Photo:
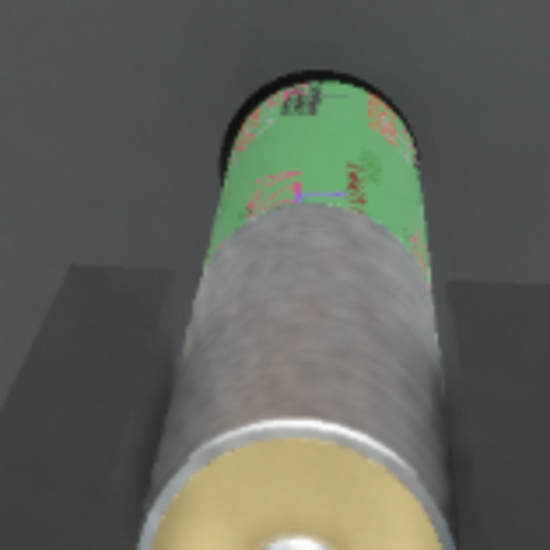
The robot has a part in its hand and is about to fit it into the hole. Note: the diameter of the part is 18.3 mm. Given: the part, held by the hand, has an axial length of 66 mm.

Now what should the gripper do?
It's lined up and straight, so push it straight in.
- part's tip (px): (324, 173)
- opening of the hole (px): (319, 169)
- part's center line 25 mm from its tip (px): (316, 280)
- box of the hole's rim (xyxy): [219, 69, 420, 267]
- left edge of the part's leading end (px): (230, 164)
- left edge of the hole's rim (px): (219, 160)
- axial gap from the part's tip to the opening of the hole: 1 mm
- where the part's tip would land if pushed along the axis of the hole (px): (324, 168)
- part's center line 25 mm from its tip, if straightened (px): (317, 274)
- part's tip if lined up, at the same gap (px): (319, 173)
